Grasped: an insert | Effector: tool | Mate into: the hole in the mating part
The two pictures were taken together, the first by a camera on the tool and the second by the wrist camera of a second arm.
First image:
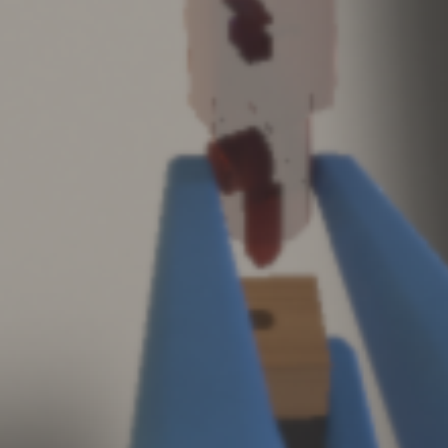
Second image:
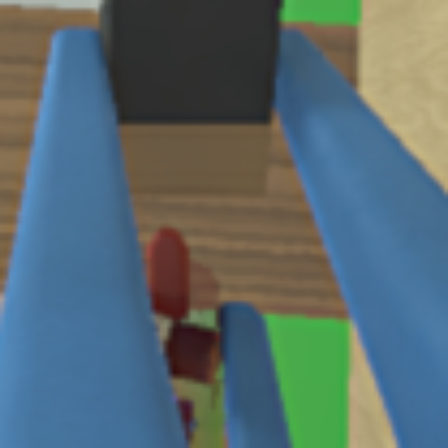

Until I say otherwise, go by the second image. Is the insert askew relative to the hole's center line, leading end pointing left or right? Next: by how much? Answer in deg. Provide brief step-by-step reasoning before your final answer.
Leading end at (168, 231)
10 mm back along its center line: (169, 310)
If it were straight, that would be at (164, 310)
The difference has a component of 5.2 px right
At about 10.12 px/mm, that's 5.2 / 10.12 = 0.5 mm
Its tail end leans asin(0.5 / 10) = 3° that way, so its leading end points left
=> 3° left
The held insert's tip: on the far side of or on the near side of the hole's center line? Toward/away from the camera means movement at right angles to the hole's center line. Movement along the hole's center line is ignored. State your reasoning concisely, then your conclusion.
The second image: leading end at (168, 231), hole at (178, 150)
The first image: leading end at (264, 262), hole at (255, 319)
Let g be the gap along the axis, d the offset away from the second image's camera, and s the offset to the right in the second image
s ≈ -0.4 mm
In the second image it looks 7.8 mm out along the axis: 0.79 g - 0.61 d = 7.8
In the first image it looks 5.8 mm out along the axis: 0.7 g + 0.69 d - 0.18 s = 5.8
Solving: g = 9.1 mm, d = -1.0 mm
=> Near side
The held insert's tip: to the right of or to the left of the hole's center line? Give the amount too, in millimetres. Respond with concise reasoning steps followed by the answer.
Leading end at (168, 231), hole at (178, 150)
Gap along the axis ≈ 9.1 mm
Pushed straight in, it lands at (173, 155)
Its miss has a component of 4.5 px left
Scale that way ≈ 10.67 px/mm
Offset = 4.5 / 10.67 = 0.4 mm
=> 0.4 mm left
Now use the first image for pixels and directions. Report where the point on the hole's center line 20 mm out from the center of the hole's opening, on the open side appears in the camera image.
(262, 177)
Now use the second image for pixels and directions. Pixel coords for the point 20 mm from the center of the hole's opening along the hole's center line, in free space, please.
(168, 310)
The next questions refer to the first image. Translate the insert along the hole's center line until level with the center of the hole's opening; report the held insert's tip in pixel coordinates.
(260, 325)
